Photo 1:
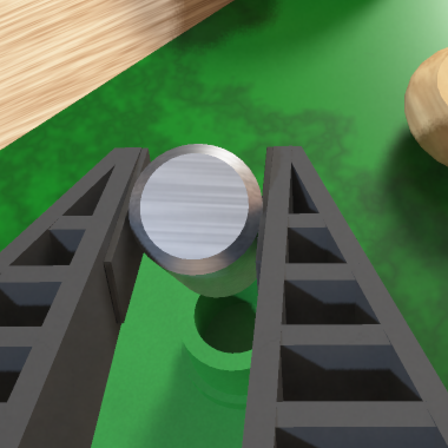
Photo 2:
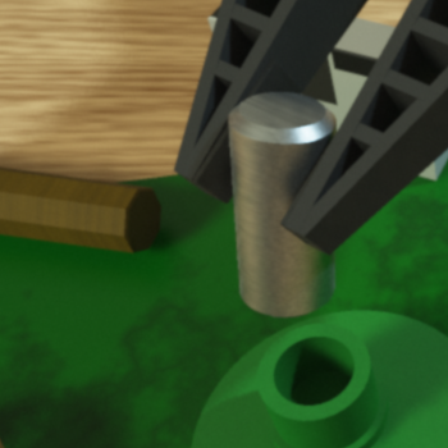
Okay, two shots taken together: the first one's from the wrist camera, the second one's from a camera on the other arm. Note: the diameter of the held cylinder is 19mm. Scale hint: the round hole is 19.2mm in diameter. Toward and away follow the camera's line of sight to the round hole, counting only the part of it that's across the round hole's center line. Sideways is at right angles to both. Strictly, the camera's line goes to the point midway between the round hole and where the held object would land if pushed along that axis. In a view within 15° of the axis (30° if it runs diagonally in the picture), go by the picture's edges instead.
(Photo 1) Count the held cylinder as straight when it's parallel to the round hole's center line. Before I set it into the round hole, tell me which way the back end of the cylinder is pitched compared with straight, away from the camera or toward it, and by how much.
Toward the camera by 19°
